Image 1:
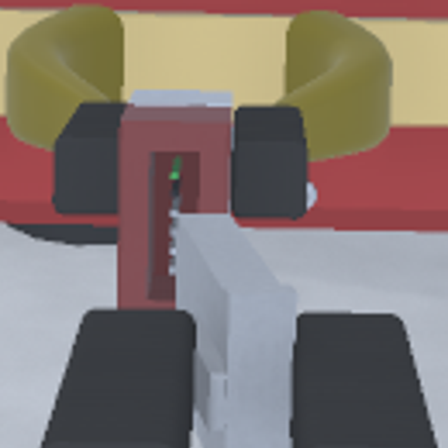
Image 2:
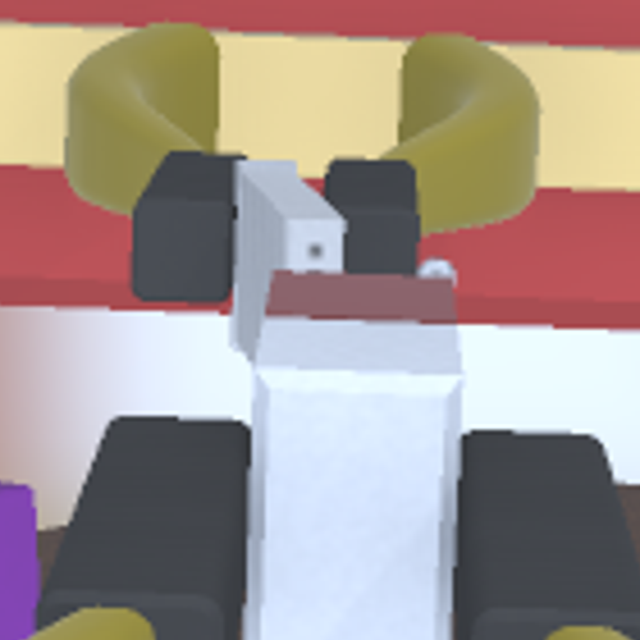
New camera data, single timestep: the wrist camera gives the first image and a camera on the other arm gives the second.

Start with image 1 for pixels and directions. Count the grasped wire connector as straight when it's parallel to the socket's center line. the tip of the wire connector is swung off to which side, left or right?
left
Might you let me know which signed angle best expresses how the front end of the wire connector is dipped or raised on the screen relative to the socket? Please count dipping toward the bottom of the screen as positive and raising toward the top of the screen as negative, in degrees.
-3°
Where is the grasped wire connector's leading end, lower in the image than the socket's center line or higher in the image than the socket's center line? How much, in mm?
0.3 mm higher
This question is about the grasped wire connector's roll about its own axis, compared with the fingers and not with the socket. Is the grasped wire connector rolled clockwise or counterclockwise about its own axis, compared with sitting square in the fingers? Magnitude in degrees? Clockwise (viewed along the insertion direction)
0°
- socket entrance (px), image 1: (173, 226)
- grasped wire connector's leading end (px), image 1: (200, 296)
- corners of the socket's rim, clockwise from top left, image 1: (149, 151), (199, 152), (196, 301), (146, 300)
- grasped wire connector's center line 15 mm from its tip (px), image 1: (232, 353)
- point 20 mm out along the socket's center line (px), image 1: (163, 274)
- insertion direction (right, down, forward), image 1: [-0.03, -0.13, 0.99]
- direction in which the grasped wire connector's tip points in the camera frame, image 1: [-0.23, -0.18, 0.96]
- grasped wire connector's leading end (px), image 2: (312, 315)
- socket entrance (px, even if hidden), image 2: (355, 437)
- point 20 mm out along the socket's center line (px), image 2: (359, 354)
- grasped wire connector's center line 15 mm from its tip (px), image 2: (281, 277)
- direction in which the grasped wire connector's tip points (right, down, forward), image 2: [0.21, 0.15, -0.97]
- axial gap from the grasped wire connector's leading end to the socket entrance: 29.2 mm
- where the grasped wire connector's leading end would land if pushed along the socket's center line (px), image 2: (299, 429)
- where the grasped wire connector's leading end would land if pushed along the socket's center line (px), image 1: (208, 224)
